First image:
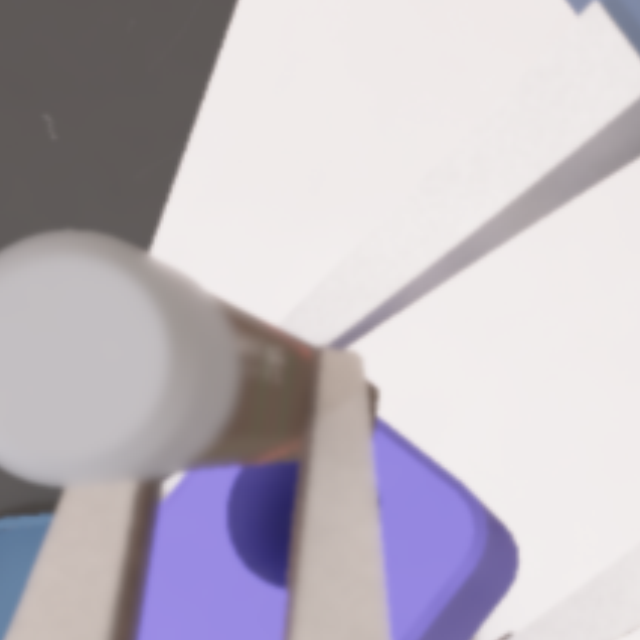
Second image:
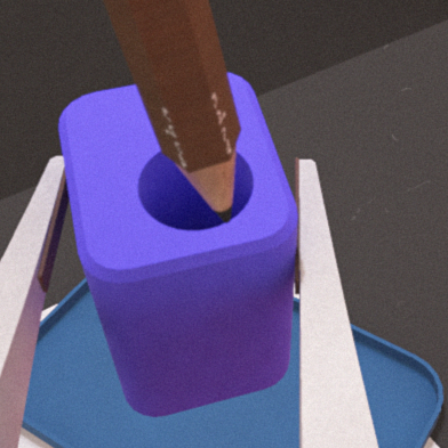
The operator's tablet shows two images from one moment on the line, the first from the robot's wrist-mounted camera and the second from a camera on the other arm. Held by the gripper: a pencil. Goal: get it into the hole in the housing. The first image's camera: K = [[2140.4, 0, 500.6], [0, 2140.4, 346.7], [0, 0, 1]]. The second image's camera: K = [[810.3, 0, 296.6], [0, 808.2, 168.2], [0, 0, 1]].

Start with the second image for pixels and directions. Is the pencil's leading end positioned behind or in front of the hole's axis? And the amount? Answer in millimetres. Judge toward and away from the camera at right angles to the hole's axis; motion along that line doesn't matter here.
In front, 11 mm
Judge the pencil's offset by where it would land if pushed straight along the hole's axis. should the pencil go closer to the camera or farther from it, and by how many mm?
farther from the camera, 11 mm
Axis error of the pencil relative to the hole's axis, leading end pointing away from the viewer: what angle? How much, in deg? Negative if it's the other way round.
-1
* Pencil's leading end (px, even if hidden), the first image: (346, 410)
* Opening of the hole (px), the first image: (303, 513)
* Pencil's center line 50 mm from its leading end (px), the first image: (303, 402)
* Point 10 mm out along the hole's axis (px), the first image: (286, 504)
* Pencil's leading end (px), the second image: (227, 220)
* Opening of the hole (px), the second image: (196, 183)
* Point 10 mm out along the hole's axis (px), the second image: (191, 139)
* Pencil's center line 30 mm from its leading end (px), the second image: (175, 58)
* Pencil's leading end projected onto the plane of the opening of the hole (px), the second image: (228, 243)
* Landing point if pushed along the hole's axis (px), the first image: (354, 417)
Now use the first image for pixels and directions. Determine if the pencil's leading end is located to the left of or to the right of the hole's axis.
Right
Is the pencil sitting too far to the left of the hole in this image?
No
